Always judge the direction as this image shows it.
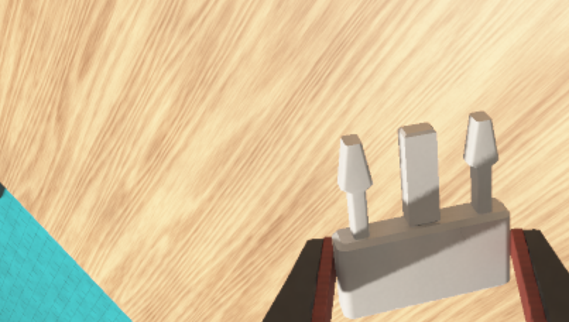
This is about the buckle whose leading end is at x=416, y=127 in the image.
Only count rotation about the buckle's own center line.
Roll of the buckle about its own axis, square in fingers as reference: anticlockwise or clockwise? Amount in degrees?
17° anticlockwise
